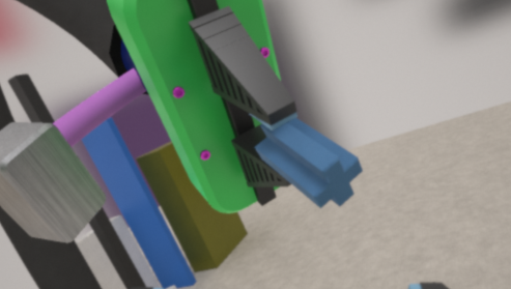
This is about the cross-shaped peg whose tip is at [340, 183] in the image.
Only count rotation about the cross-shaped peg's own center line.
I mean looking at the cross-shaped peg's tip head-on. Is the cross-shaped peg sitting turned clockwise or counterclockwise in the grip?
counterclockwise

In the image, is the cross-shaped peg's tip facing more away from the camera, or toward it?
toward

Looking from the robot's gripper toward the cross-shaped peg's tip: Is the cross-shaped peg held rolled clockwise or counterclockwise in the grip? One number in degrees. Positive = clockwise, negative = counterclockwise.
13

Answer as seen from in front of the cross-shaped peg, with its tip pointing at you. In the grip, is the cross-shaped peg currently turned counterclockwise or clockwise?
counterclockwise
